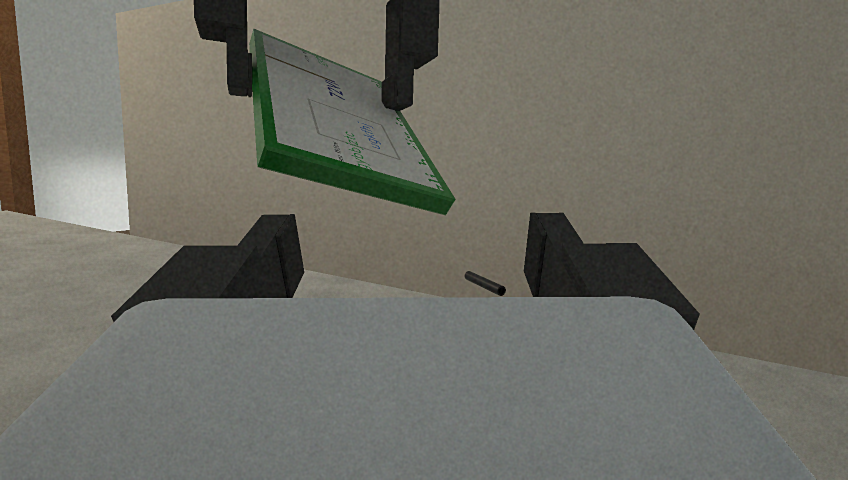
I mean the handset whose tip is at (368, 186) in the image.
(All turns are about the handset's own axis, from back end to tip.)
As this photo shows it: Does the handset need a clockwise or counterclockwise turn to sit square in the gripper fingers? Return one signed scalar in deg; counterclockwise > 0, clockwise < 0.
15
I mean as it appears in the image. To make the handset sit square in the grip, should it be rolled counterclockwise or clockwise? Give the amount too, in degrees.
Counterclockwise, 15 deg
